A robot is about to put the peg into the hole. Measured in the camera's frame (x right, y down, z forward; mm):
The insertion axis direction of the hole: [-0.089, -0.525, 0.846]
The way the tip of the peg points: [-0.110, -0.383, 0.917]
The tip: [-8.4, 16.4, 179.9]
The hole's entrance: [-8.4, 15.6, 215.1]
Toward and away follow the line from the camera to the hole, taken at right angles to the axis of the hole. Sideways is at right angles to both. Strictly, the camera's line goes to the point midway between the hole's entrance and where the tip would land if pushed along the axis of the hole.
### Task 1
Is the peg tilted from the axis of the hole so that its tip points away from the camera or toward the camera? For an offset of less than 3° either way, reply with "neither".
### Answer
away

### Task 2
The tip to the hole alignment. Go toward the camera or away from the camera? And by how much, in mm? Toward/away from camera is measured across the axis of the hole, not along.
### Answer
18.0 mm away

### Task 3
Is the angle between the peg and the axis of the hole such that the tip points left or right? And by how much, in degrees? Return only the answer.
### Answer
2° left
